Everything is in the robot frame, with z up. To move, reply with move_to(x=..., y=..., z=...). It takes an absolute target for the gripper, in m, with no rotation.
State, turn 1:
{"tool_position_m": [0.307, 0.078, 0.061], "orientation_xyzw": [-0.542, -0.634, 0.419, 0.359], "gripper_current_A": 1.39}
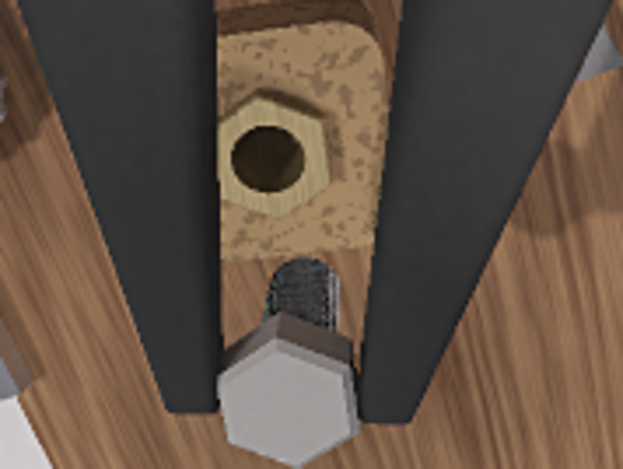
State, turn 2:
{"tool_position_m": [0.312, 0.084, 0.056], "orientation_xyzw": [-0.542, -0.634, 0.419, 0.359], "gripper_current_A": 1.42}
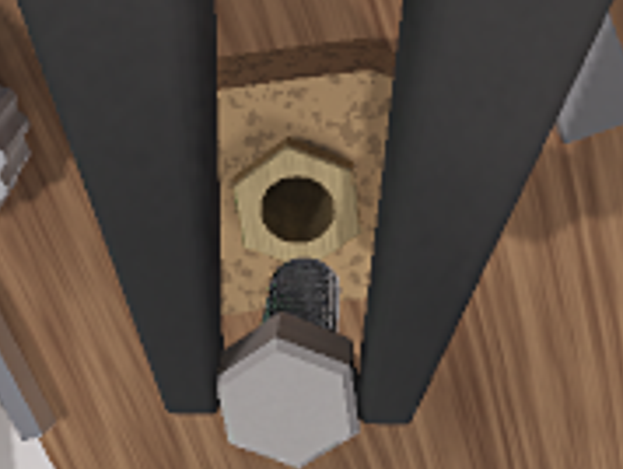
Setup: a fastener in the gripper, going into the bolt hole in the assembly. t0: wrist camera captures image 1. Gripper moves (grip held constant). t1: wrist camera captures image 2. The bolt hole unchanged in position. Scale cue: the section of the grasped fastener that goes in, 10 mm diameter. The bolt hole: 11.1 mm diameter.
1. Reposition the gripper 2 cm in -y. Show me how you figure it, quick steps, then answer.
Now at [0.312, 0.084, 0.056]
Move by [0.000, -0.020, 0.000]
x: 0.312 + 0.000 = 0.312
y: 0.084 - 0.020 = 0.064
z: 0.056 + 0.000 = 0.056
So: move_to(x=0.312, y=0.064, z=0.056)
